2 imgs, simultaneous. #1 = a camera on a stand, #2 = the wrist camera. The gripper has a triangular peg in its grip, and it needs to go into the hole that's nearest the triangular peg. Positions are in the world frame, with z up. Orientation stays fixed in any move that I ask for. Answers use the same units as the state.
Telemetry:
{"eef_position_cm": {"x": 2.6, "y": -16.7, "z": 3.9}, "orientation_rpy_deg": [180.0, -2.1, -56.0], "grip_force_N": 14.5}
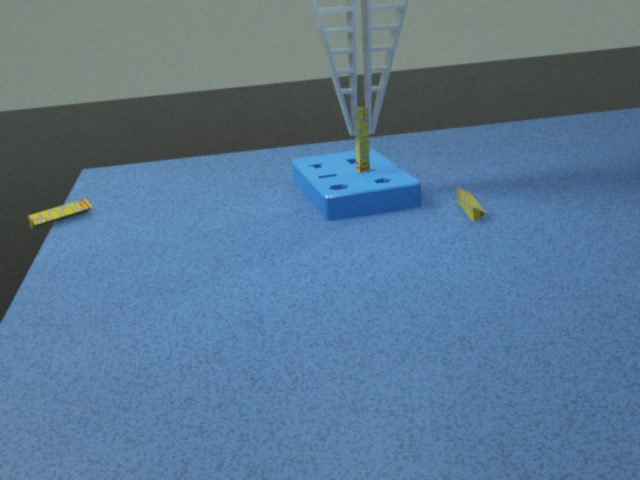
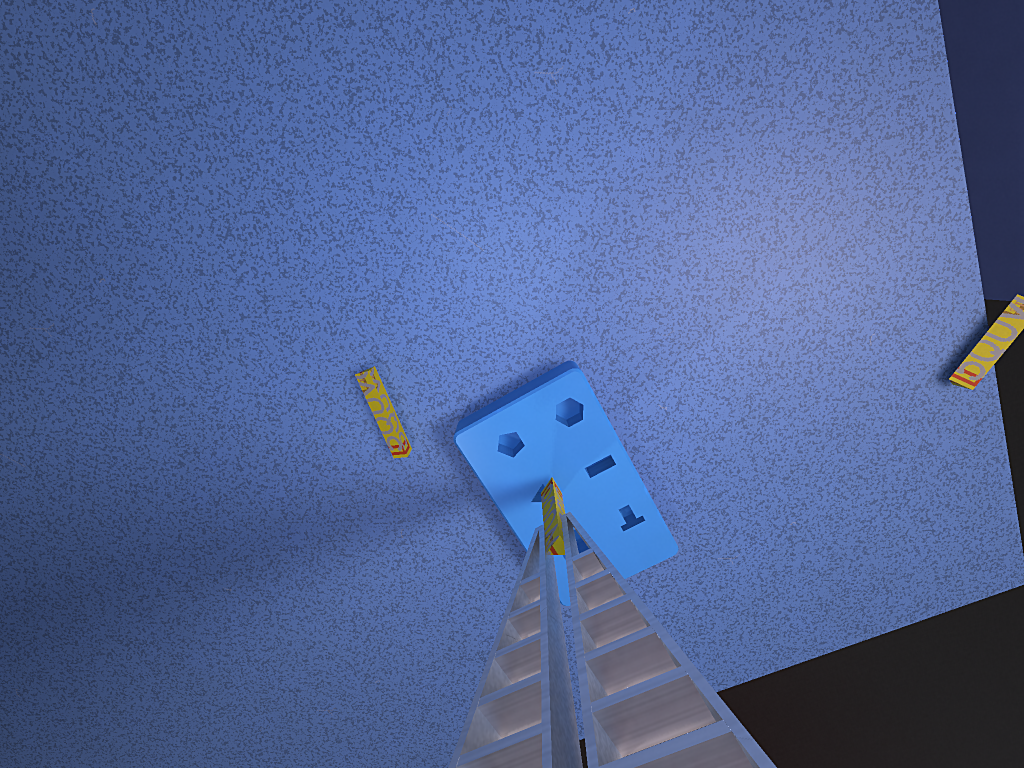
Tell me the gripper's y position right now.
-16.7 cm

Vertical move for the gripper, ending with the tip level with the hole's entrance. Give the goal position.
{"x": 2.6, "y": -16.7, "z": 3.9}

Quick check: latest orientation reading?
[180.0, -2.1, -56.0]
